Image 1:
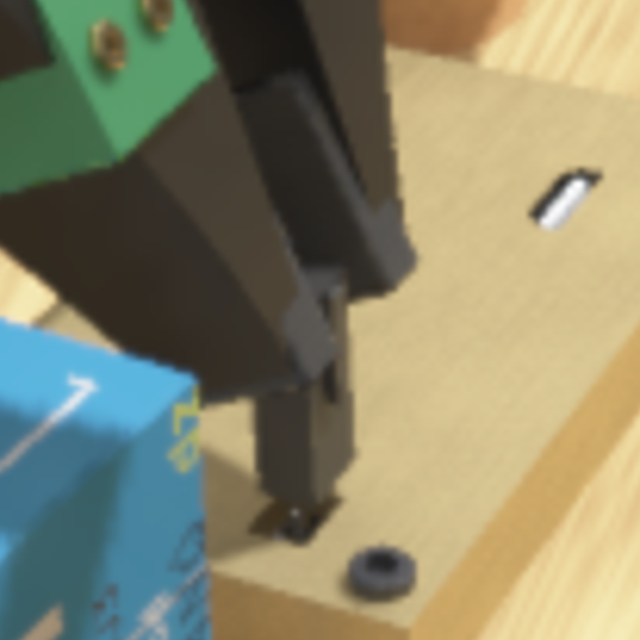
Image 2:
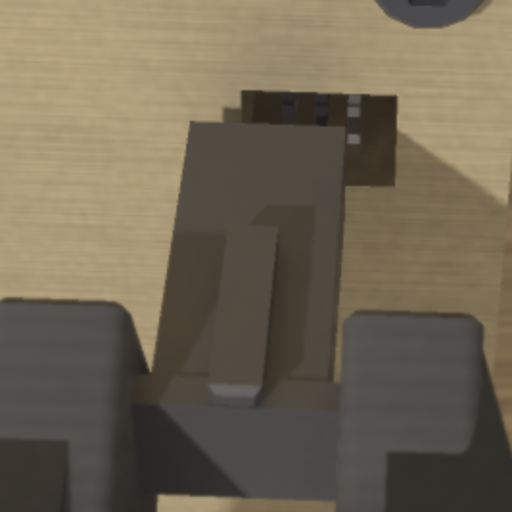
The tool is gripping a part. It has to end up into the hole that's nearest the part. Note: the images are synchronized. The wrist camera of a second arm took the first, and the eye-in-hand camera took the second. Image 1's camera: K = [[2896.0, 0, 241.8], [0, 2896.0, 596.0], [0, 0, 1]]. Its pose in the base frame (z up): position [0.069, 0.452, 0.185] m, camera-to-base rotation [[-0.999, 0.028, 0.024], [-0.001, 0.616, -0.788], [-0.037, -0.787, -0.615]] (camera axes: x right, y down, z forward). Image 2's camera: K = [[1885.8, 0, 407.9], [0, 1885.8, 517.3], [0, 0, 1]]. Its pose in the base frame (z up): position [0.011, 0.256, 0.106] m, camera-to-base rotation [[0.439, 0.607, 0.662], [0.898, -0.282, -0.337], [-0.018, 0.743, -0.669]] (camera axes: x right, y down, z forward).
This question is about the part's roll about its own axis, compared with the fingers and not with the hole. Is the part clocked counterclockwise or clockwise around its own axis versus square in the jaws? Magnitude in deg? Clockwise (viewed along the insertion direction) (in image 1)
0 degrees
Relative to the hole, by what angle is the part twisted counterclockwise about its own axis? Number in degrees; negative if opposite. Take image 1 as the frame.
0
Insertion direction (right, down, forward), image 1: [0.04, 0.79, 0.62]
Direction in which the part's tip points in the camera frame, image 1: [0.07, 0.80, 0.60]
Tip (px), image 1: (307, 478)
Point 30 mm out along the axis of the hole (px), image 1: (287, 256)
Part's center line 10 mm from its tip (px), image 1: (302, 394)
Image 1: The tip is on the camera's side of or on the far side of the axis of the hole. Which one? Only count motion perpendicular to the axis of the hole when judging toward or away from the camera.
Far side
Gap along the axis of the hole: 3 mm
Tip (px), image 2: (269, 164)
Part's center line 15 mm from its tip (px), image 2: (250, 344)
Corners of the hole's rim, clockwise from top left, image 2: (240, 89), (397, 95), (395, 187), (244, 182)
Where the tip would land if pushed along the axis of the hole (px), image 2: (272, 138)
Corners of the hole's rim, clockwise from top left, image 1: (286, 481), (346, 498), (305, 548), (244, 531)
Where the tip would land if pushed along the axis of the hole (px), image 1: (308, 499)
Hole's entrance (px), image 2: (319, 139)
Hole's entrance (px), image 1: (295, 514)
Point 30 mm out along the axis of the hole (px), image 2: (289, 508)
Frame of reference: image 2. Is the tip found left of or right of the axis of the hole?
Left
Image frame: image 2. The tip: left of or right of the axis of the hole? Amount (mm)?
Left, 3 mm
